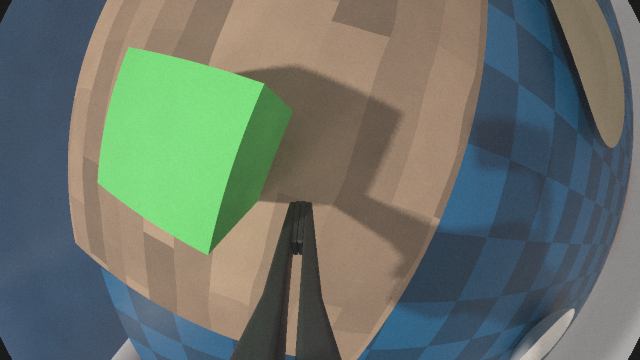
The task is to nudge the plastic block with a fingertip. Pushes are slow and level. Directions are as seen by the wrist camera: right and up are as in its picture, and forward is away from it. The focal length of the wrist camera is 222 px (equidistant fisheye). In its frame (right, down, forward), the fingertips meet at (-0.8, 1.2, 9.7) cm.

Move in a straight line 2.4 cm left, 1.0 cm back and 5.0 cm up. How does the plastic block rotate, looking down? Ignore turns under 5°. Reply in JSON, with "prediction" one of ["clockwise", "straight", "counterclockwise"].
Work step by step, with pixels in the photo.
The push goes from (301, 207) to (245, 93).
In the photo, it goes mostly up.
The center of mass is at (199, 139). Projected to the push's height, it's at (208, 138).
The push's line passes right of the center of mass.
Pushing up, right of the center of mass, turns it counterclockwise.
Answer: {"prediction": "counterclockwise"}

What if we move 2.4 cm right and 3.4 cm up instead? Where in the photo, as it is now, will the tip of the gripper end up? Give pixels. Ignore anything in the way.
(356, 131)

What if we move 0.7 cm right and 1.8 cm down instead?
(316, 248)
